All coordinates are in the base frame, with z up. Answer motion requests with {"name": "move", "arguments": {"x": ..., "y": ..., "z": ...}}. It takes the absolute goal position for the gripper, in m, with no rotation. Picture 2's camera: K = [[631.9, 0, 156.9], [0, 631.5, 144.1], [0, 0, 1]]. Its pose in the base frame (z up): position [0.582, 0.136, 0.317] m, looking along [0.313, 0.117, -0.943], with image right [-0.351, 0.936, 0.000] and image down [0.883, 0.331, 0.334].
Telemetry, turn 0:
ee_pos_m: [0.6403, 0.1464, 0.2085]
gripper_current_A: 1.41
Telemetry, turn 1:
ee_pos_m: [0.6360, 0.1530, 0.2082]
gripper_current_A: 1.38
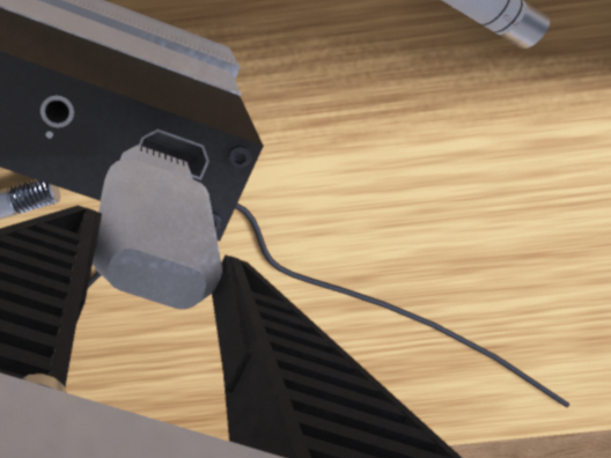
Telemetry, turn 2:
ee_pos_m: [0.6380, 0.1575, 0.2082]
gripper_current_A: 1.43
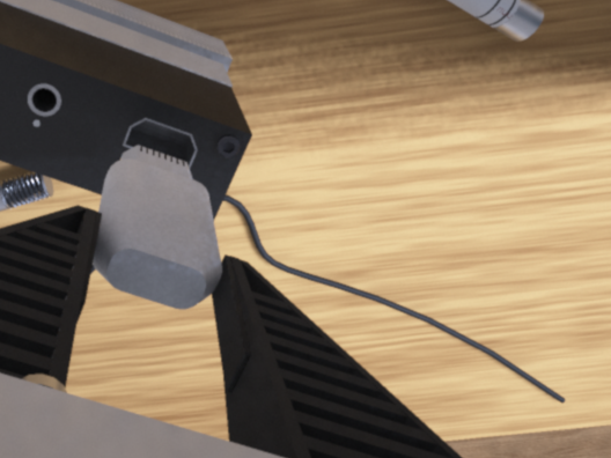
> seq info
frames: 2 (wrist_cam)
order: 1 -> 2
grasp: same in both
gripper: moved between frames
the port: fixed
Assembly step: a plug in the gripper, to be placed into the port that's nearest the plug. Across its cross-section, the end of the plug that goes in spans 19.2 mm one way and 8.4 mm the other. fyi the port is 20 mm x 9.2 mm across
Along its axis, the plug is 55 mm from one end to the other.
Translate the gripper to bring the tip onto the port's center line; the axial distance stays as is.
{"name": "move", "arguments": {"x": 0.6379, "y": 0.1592, "z": 0.2082}}
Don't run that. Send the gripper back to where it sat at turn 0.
{"name": "move", "arguments": {"x": 0.6403, "y": 0.1464, "z": 0.2085}}
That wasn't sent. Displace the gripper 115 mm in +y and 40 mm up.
{"name": "move", "arguments": {"x": 0.6380, "y": 0.2725, "z": 0.2482}}
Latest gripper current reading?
1.43 A
